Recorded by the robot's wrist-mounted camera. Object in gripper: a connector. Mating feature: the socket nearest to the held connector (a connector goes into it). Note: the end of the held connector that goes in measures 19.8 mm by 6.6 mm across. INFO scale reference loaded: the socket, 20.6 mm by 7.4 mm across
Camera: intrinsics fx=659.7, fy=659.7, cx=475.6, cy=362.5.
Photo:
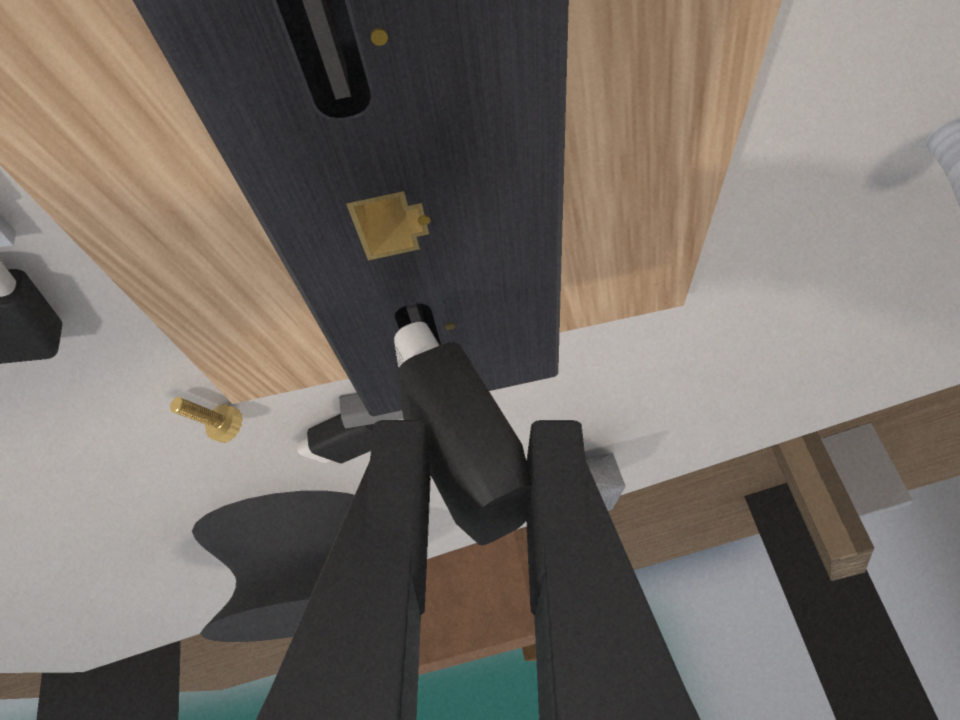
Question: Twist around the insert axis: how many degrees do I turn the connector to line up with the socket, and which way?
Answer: 8°, counterclockwise

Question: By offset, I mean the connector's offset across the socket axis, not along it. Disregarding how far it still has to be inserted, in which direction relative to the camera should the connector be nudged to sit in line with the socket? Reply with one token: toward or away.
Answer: away

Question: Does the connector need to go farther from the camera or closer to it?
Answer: Farther from the camera, by 7 mm.

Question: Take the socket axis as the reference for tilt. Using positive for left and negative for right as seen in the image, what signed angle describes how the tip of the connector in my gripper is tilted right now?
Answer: 16°

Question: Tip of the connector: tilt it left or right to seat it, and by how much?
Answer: Right by 16°
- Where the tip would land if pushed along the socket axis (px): [406, 315]
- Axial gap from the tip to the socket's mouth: 10 mm

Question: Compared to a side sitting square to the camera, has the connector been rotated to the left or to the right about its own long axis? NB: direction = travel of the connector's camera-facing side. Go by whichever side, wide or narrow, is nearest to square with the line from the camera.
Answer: Right
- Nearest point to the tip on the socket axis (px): [426, 372]
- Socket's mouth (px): [419, 332]

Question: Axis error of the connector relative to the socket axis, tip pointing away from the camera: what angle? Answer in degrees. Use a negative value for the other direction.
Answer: 5

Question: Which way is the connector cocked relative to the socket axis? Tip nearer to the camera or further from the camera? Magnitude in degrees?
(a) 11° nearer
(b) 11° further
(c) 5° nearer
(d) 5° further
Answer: d
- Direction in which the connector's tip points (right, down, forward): [-0.46, -0.73, 0.51]
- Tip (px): [413, 356]
